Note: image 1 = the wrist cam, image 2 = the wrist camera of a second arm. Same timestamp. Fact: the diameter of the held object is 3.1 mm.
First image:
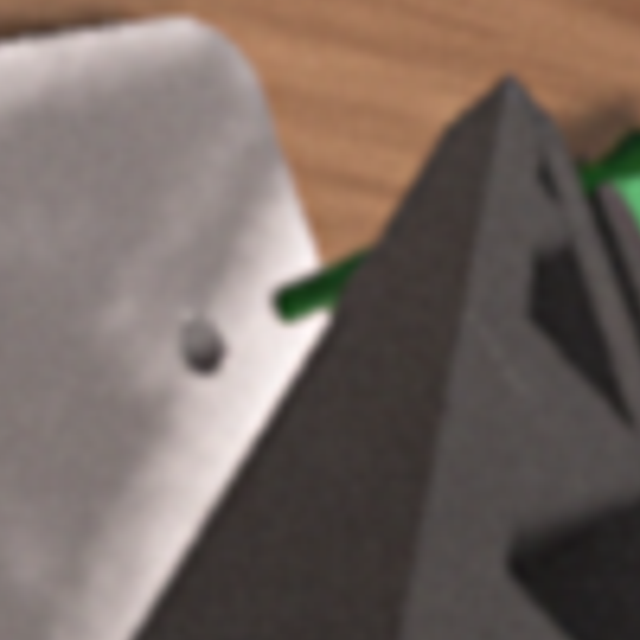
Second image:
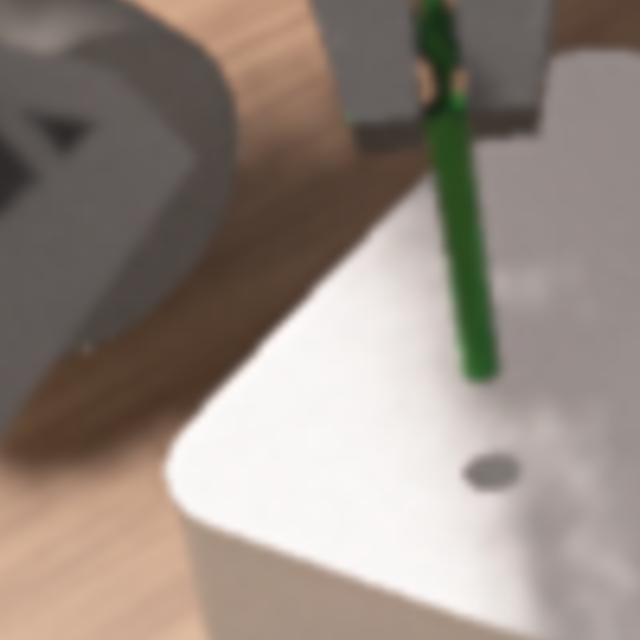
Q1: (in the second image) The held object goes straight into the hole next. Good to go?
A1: Yes. It's lined up and straight, so guide it straight in.
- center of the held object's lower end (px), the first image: (284, 306)
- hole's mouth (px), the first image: (203, 345)
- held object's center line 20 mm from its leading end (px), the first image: (468, 225)
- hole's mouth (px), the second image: (491, 471)
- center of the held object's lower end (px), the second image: (480, 372)
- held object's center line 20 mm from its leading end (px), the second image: (451, 150)
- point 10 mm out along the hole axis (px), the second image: (478, 369)
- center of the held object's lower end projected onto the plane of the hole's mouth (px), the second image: (494, 474)
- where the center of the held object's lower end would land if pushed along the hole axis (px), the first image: (204, 341)
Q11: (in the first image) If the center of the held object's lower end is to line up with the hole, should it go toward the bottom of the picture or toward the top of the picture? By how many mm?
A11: 0.3 mm down
